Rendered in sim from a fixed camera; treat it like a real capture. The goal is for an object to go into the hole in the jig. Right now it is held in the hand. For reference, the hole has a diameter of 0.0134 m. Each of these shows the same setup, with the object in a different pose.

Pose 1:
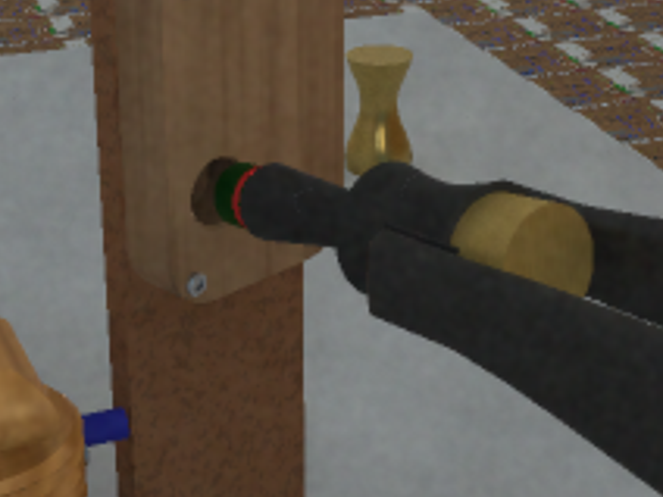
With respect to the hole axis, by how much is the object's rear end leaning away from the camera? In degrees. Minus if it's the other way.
-10
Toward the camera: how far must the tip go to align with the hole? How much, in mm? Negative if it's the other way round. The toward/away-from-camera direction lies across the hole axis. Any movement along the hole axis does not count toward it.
+1.6
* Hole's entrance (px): (219, 192)
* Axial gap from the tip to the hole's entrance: 3.2 mm

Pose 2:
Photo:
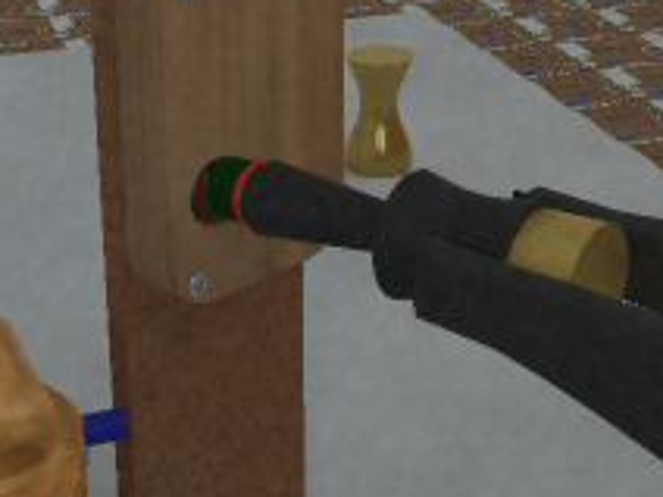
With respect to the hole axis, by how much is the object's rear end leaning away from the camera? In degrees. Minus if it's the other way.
+4
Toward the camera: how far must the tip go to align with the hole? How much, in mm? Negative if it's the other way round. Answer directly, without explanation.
+0.8
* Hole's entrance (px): (219, 192)
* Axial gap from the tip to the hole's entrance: 0.8 mm

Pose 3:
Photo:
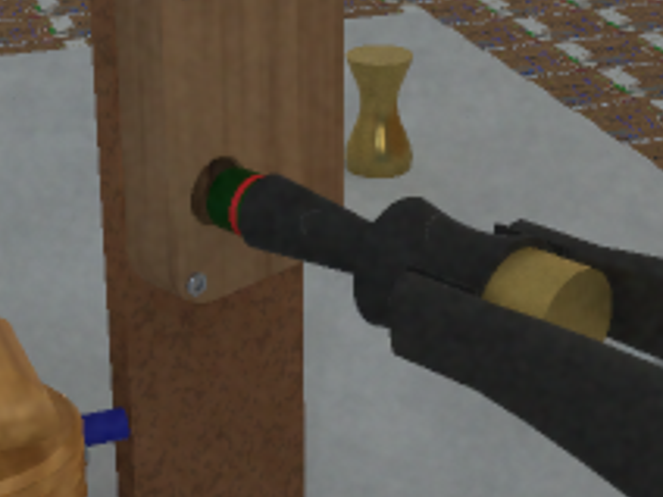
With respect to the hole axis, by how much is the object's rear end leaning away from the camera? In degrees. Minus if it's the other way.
0
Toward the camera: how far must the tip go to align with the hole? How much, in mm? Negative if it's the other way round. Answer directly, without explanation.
0.0
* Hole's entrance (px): (219, 192)
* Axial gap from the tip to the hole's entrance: 2.8 mm

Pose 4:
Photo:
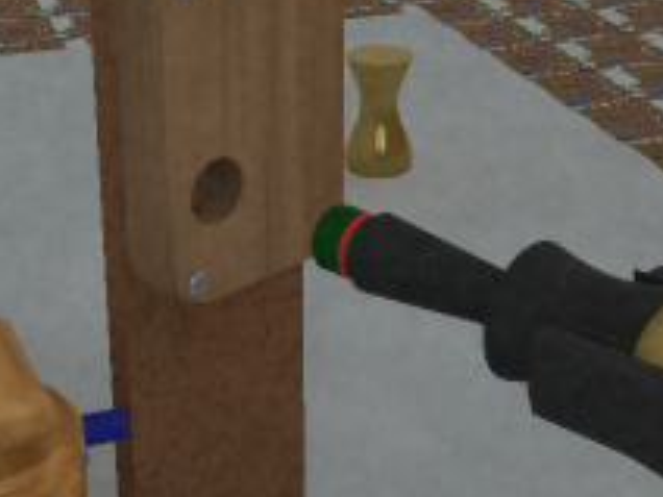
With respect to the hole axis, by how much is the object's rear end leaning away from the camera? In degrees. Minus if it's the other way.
0
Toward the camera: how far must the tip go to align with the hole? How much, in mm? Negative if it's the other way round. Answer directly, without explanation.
-0.1
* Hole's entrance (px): (219, 192)
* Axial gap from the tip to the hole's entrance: 29.7 mm

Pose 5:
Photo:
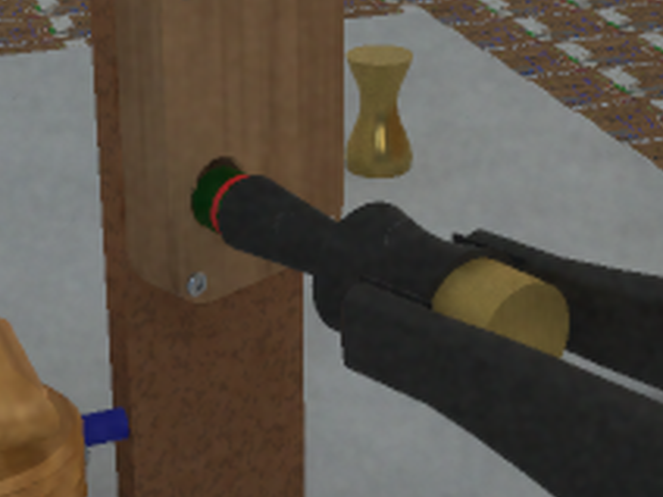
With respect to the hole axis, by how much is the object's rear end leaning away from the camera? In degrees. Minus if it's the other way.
-6
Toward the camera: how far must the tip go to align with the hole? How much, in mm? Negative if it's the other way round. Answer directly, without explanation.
-2.9
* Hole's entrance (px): (219, 192)
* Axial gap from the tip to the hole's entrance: 2.5 mm

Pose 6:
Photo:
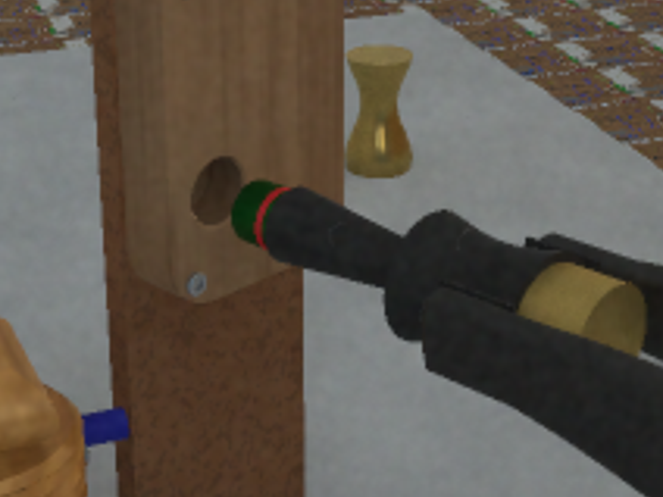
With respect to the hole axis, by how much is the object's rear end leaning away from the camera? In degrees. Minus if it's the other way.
+1
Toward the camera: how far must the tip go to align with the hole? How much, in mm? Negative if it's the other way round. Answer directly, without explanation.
+1.9
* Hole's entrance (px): (219, 192)
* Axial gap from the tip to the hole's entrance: 7.9 mm

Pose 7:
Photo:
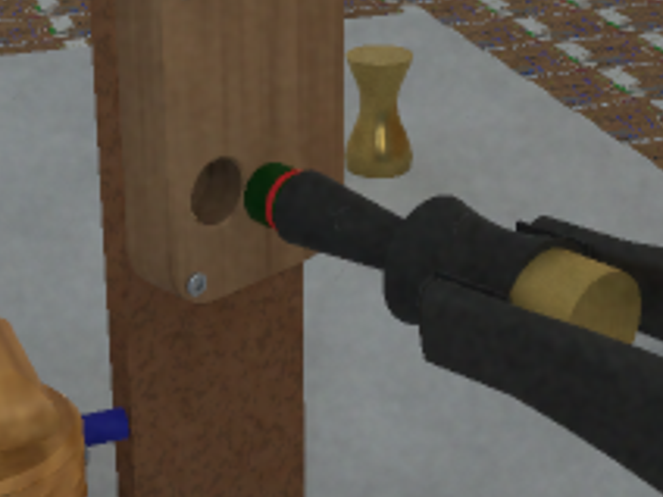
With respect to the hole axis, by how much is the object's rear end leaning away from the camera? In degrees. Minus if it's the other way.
-3
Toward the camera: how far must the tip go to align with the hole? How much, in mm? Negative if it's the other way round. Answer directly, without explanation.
+5.9
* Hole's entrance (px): (219, 192)
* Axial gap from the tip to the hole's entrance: 5.9 mm

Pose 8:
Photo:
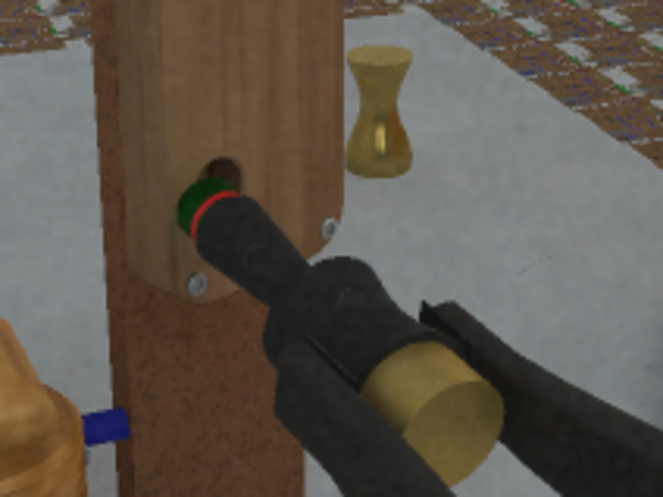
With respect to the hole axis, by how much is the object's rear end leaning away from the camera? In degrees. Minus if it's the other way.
-8
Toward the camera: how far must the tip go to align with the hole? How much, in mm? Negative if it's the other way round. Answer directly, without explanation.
-4.6
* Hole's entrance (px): (219, 192)
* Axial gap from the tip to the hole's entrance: 1.7 mm
